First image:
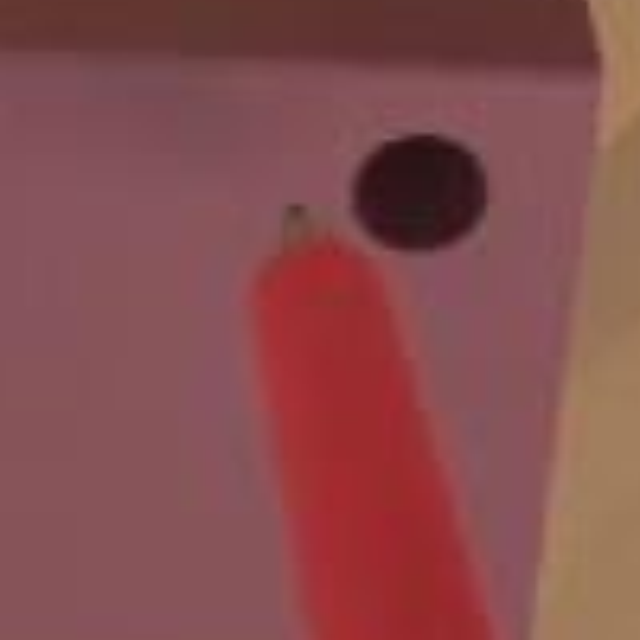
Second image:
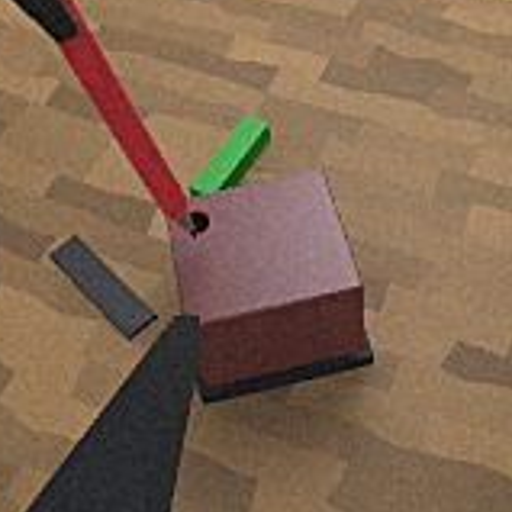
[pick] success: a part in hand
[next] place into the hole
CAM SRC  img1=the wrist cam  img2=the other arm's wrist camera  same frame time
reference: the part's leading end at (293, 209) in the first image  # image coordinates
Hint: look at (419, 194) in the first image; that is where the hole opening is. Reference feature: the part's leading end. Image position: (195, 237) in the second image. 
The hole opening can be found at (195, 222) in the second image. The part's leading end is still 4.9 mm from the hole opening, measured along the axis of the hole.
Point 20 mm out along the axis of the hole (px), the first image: (437, 335)
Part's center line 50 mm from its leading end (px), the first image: (360, 483)
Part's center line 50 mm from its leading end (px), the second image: (143, 153)
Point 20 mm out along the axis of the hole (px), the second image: (187, 190)
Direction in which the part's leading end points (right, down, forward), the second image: [0.23, 0.64, 0.73]
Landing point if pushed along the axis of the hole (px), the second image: (197, 244)
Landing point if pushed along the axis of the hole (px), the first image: (292, 177)
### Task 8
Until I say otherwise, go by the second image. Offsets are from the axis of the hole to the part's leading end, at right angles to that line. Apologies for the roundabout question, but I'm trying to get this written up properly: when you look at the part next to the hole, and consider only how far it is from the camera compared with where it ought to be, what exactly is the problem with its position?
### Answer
It's too close to the camera
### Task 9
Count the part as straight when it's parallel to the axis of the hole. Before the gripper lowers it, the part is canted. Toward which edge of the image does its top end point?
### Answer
Left
